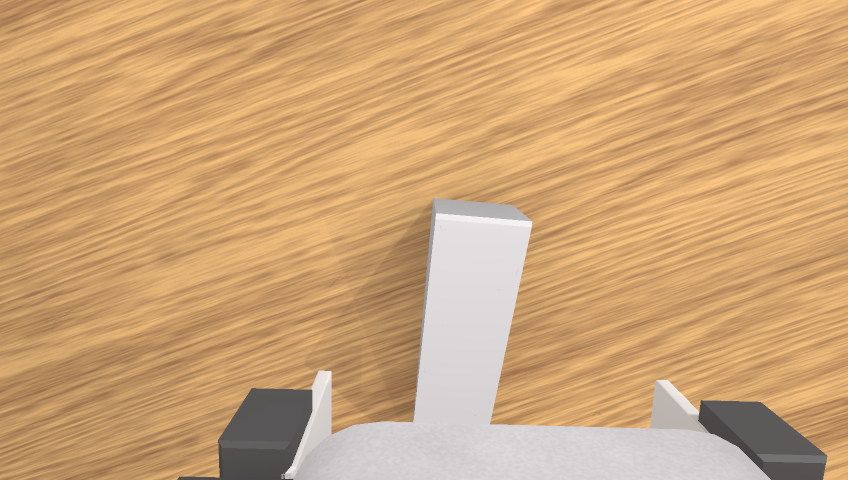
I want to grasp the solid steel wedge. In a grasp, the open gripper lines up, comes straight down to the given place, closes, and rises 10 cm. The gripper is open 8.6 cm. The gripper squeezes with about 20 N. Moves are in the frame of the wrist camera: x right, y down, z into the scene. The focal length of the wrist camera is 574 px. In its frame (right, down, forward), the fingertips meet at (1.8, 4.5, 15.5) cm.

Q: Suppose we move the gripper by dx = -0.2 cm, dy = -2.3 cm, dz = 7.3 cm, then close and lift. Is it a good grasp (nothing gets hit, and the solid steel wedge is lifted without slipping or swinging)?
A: Yes

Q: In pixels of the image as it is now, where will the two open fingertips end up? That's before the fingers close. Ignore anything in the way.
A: (357, 291) and (573, 298)

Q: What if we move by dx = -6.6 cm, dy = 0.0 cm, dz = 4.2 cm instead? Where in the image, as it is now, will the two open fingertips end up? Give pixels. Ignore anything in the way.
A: (159, 367) and (410, 374)

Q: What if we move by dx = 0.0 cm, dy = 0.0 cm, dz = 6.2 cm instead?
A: (358, 356) and (586, 362)
